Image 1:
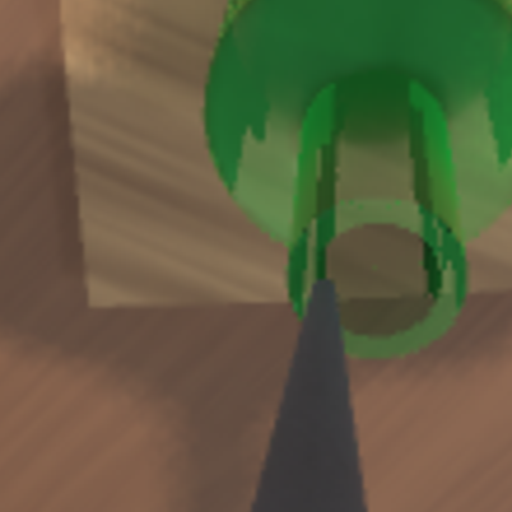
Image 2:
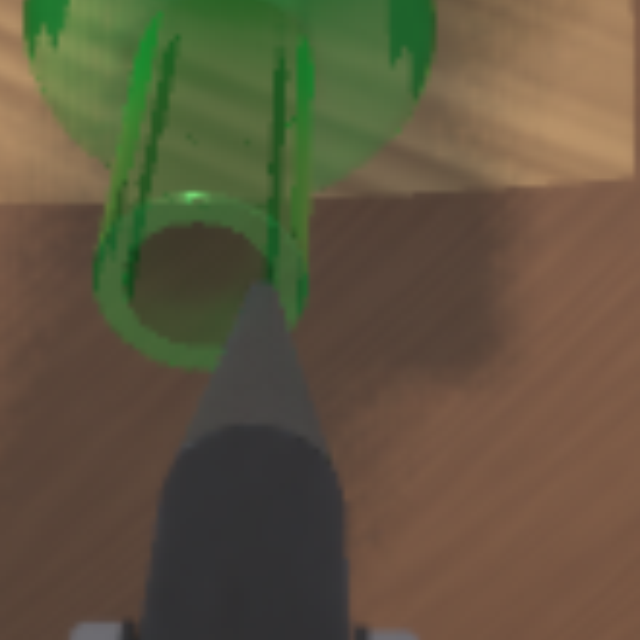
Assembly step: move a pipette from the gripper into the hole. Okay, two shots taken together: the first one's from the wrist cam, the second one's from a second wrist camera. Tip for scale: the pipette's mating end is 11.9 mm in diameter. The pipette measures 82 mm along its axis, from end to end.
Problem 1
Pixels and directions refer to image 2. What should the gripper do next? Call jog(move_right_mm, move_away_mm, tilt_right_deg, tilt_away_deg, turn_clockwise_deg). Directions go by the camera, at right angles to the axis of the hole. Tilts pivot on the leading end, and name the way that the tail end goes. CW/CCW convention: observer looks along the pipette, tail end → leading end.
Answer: jog(-5.4, 0.6, 0, 12, 0)
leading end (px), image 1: (323, 287)
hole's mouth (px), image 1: (377, 280)
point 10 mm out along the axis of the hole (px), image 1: (378, 321)
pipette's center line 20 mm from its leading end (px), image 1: (315, 411)
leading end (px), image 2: (262, 293)
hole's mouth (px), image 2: (199, 285)
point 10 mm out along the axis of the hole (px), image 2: (192, 346)
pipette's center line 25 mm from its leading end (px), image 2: (257, 401)
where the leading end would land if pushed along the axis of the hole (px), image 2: (263, 285)
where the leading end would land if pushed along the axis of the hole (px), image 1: (323, 282)
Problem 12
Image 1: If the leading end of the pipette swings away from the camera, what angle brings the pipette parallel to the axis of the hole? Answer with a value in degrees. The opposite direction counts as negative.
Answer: 11.8
